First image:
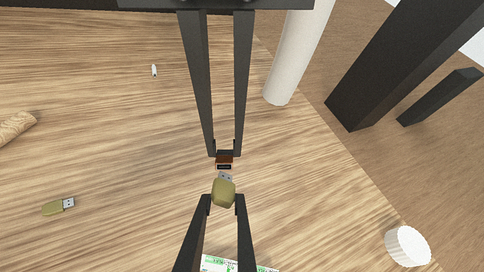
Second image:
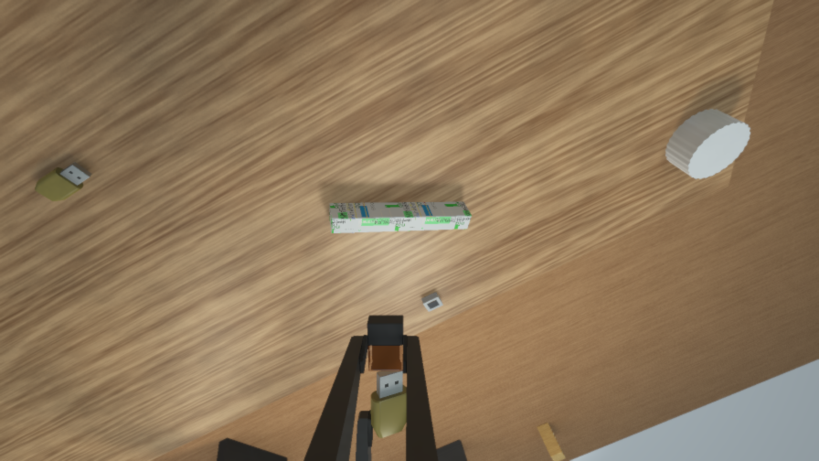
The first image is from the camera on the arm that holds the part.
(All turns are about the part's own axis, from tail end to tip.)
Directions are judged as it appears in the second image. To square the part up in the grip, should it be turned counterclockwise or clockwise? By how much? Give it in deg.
25.3° clockwise
